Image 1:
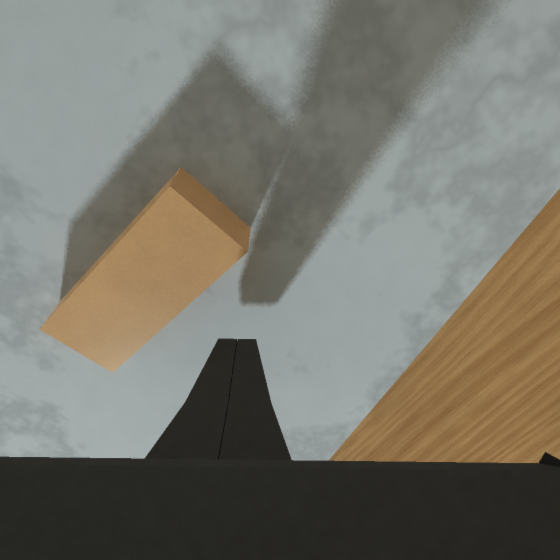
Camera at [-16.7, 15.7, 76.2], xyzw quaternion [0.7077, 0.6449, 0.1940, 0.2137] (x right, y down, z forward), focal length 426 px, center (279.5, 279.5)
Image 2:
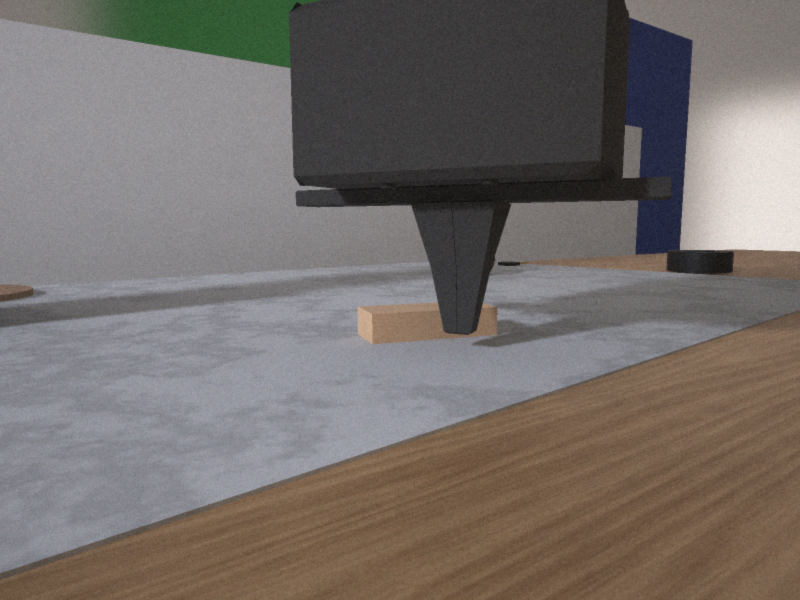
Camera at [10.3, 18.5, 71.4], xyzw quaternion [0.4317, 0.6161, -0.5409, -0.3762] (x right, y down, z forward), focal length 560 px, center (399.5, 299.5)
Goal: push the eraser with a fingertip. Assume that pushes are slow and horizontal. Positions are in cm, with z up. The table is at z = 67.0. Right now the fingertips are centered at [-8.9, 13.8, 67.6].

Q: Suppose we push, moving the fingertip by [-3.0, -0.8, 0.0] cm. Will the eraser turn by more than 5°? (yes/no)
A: yes

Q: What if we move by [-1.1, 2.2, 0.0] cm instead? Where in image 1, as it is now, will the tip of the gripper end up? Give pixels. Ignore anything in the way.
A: [318, 307]

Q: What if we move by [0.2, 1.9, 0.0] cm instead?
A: [309, 346]

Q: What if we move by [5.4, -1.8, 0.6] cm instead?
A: [207, 483]
